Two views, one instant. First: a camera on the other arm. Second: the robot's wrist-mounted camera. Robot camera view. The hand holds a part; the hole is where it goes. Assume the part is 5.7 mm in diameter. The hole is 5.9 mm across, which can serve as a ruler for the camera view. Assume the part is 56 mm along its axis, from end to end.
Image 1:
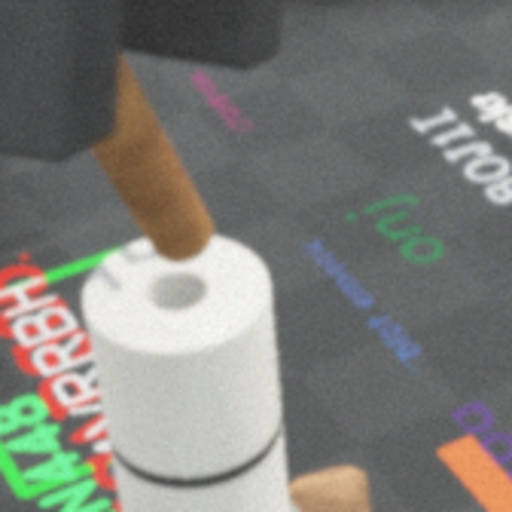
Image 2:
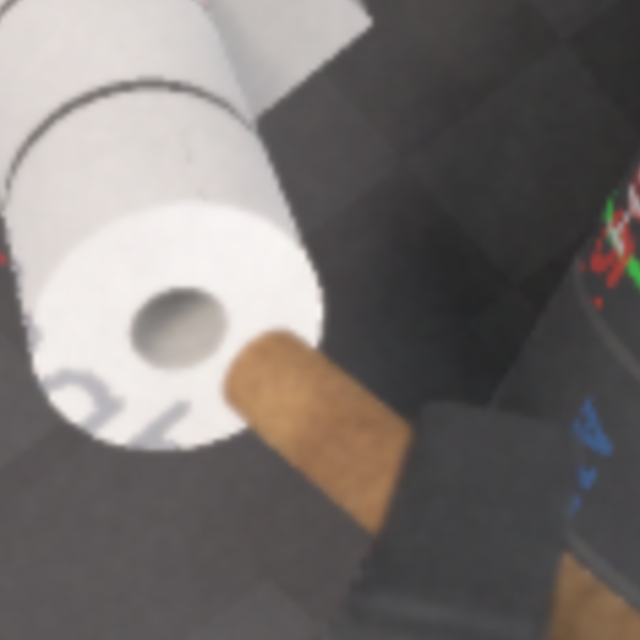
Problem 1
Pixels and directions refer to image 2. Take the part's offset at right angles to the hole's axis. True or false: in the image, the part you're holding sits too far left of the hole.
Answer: False
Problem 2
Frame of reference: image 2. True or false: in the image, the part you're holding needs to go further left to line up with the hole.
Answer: True
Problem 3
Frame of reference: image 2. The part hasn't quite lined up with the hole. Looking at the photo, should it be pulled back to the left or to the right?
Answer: It should be pulled back to the left.
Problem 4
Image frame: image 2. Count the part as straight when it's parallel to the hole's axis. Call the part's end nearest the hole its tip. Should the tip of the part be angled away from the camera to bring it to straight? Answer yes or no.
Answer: yes
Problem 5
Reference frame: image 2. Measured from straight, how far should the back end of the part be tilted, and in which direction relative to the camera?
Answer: 12.3°, toward the camera
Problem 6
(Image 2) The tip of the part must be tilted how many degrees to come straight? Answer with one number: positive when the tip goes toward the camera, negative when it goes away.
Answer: -12.3°
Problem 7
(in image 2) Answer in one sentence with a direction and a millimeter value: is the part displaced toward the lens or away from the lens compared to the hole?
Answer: It is displaced 1 mm toward the lens.
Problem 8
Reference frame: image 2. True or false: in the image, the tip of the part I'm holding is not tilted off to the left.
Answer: False
